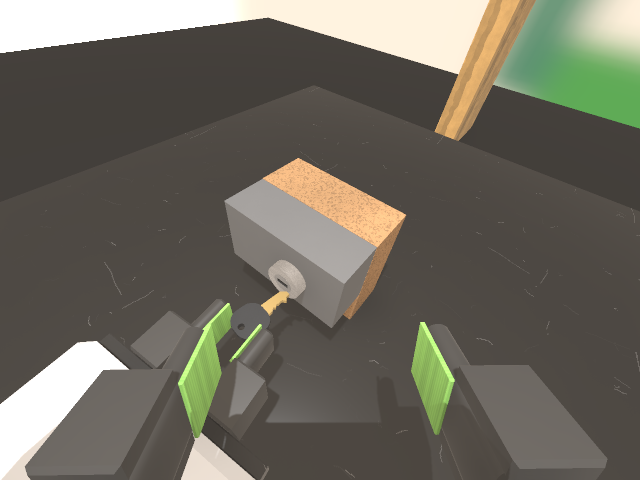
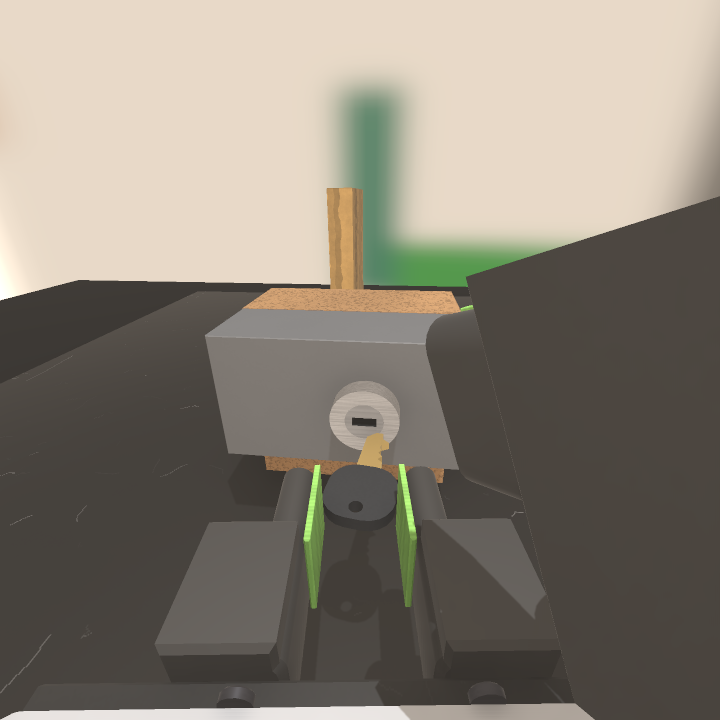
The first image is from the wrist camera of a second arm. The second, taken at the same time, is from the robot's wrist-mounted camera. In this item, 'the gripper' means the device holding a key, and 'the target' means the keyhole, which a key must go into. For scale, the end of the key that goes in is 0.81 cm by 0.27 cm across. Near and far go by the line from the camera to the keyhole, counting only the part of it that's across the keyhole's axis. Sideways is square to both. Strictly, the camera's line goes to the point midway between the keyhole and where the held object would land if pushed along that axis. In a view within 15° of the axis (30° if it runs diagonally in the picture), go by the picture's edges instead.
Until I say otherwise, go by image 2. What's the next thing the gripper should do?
Tilt the key's back end 7° right, pivoting on its tip. Move the key 6.3 mm left and 4.3 mm towards the camera. Then slide it straight in.
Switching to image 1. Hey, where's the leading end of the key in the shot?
(288, 293)
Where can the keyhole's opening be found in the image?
(282, 283)
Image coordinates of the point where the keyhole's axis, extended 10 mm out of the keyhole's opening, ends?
(271, 293)
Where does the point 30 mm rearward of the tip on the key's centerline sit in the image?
(248, 323)
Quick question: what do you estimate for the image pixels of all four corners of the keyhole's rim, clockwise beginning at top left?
(277, 277), (287, 285), (287, 288), (277, 280)
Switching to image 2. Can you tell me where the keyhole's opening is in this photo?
(364, 422)
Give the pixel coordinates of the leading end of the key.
(380, 436)
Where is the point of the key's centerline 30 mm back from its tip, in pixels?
(359, 499)
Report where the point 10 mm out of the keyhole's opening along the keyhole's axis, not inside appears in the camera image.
(360, 439)
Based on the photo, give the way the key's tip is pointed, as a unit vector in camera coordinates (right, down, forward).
[0.24, -0.40, 0.88]
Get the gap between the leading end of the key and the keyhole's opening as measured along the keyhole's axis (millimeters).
1.2 mm
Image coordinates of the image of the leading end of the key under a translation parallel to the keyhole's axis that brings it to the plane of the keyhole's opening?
(380, 434)
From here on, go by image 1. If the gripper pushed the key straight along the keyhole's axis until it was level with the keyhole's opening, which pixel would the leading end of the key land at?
(289, 292)
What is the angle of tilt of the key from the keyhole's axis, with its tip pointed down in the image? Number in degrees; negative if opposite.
7
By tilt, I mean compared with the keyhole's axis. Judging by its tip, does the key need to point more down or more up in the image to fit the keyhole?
up
